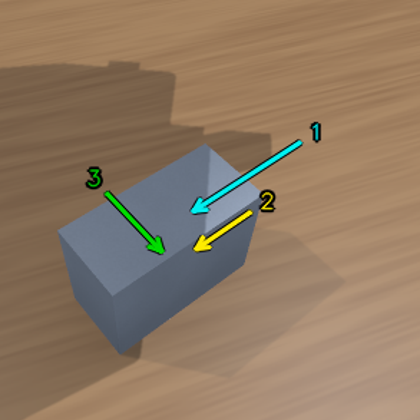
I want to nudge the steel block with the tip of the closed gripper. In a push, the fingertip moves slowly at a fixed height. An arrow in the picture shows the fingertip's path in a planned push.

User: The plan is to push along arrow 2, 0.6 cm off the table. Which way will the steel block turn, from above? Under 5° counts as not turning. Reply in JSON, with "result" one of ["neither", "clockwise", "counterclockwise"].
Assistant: {"result": "neither"}
